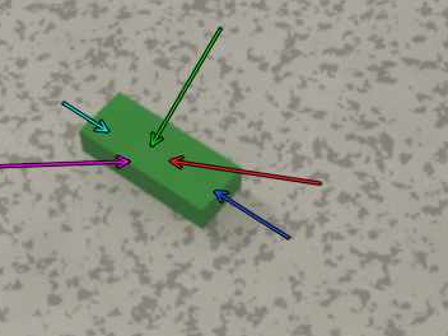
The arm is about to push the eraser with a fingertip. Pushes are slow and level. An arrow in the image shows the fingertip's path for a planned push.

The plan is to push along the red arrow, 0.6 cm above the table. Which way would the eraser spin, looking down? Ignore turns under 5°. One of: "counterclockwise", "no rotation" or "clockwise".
clockwise
